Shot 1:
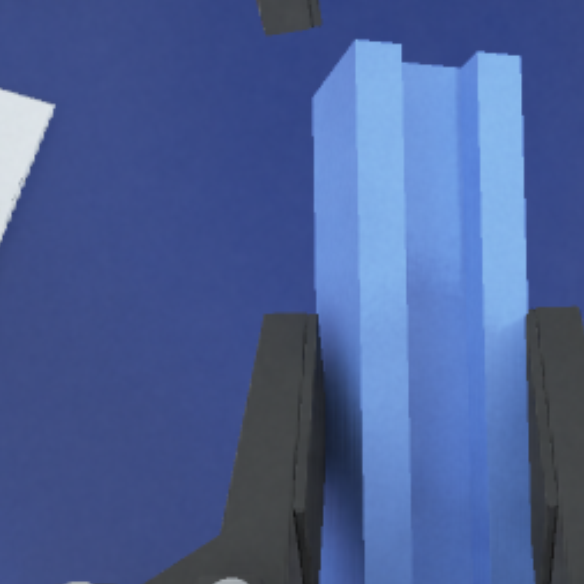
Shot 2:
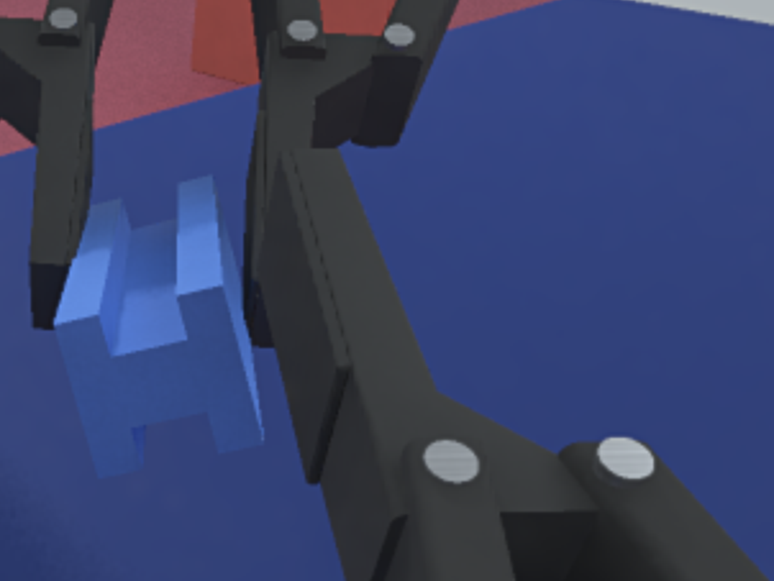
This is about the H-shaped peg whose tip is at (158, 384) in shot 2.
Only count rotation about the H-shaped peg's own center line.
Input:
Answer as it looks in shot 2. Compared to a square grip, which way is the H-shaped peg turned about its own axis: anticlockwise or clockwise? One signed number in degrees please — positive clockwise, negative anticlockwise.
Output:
-19
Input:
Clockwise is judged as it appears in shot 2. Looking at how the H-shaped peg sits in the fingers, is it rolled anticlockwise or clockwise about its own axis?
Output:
anticlockwise
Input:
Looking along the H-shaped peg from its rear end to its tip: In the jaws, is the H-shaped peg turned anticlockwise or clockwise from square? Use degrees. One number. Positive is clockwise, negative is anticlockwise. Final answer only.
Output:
+19
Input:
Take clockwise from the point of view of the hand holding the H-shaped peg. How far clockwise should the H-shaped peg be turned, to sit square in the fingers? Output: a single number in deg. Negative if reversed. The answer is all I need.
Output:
-19
